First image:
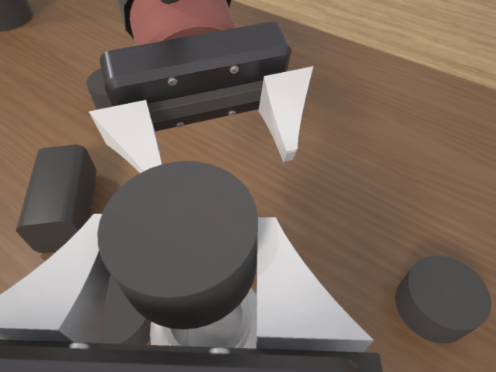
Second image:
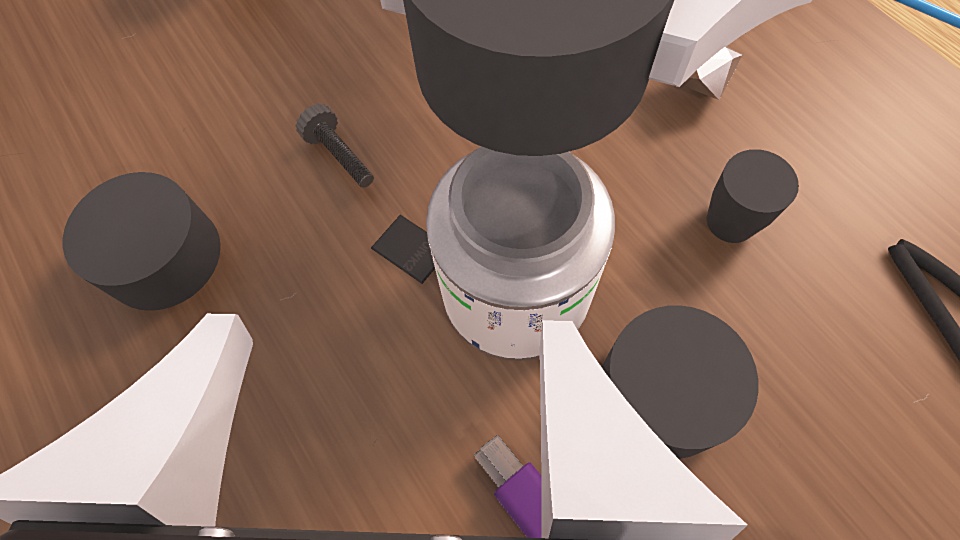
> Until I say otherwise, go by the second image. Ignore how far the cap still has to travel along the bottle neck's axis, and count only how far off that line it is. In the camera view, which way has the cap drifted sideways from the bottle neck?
To the right

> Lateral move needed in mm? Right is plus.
-0.7 mm

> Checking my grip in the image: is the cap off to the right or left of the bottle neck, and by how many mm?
Right, 0.7 mm
